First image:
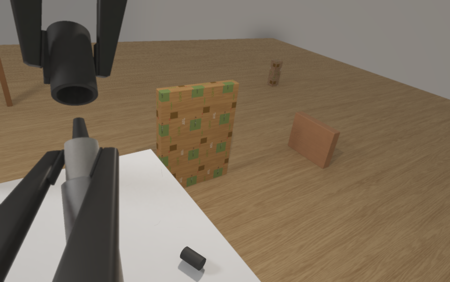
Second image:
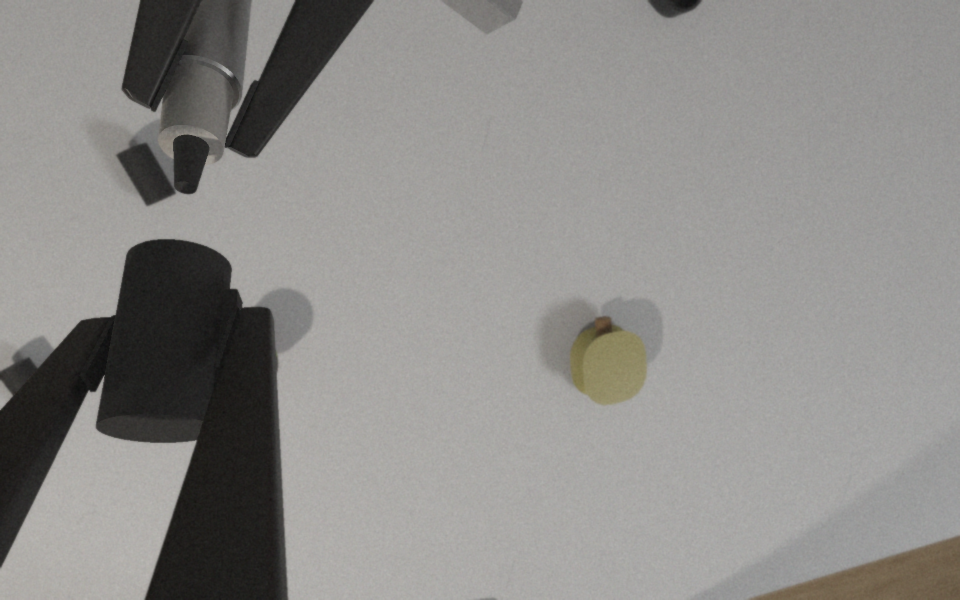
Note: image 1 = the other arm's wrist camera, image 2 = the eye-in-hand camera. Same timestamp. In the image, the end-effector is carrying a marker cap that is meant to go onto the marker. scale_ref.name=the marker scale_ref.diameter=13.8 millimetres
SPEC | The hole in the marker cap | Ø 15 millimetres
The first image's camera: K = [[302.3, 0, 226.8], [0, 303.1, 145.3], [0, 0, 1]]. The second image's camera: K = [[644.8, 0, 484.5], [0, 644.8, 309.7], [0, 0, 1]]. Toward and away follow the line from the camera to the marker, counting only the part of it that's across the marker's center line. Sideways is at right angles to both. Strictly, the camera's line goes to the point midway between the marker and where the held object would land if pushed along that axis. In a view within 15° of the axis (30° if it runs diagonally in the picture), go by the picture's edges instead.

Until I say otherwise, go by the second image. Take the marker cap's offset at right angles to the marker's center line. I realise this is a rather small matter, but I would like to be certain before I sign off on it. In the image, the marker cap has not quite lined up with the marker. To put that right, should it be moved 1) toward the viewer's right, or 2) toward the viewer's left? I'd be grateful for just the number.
2
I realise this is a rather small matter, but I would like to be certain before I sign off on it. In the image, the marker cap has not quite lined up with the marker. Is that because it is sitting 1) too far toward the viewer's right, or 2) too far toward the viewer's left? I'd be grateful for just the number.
1
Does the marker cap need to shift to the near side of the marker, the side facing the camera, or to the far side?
near
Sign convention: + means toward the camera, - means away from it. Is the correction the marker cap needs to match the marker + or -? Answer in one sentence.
The correction is +.
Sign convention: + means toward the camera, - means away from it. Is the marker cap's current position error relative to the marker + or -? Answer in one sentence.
The error is -.
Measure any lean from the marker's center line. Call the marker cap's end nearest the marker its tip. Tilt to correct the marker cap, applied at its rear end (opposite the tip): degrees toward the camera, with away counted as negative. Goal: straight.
2°
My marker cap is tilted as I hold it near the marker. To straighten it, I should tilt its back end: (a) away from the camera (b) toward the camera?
b
